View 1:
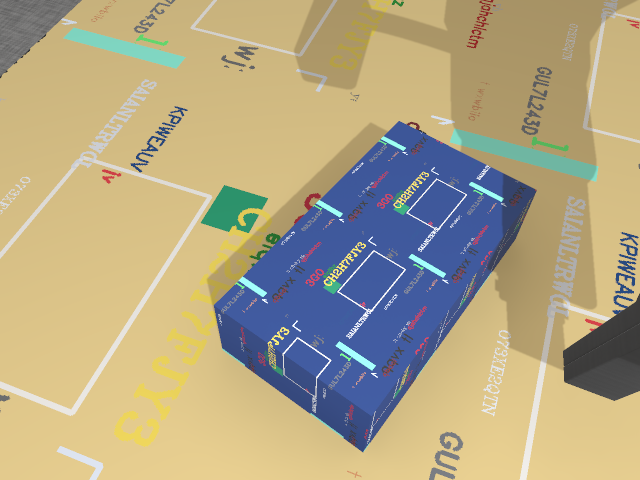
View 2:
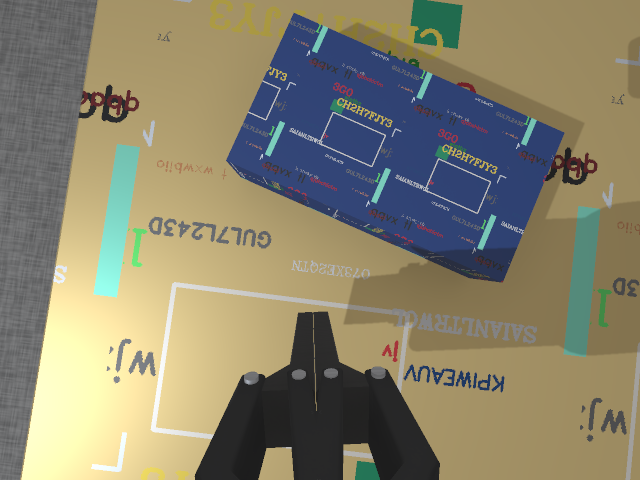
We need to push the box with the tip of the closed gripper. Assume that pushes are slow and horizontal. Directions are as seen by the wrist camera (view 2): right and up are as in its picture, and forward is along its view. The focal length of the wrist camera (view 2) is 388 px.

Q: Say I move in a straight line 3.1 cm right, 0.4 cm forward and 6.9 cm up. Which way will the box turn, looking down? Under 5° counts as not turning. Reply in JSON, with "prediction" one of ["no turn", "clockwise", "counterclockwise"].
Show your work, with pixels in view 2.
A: The push goes from [313, 334] to [381, 181].
In view 2, it goes mostly up.
The center of mass is at [389, 156]. Projected to the push's height, it's at [393, 151].
The push's line passes through the center of mass.
Pushing up, through the center of mass, slides it with almost no turn.
Answer: {"prediction": "no turn"}
